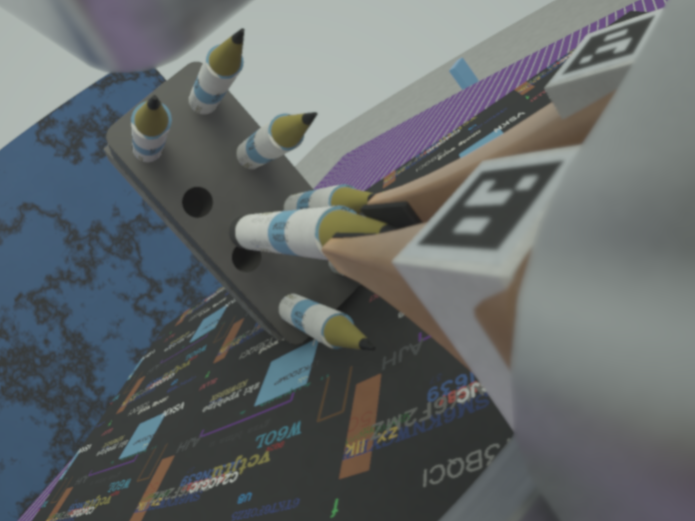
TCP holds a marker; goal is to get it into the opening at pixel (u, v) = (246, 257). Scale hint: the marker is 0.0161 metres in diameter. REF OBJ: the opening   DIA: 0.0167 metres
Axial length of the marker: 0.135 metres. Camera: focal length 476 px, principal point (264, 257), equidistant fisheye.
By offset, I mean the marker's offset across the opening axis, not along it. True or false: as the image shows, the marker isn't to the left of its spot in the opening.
False

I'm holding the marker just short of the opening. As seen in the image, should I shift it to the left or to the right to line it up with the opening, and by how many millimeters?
To the right, 6.2 mm

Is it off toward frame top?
Yes

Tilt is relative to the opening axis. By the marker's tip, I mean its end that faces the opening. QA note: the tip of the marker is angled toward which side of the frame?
Left

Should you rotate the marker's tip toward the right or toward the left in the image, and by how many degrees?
Toward the right, 3.0°

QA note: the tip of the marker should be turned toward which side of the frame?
Right
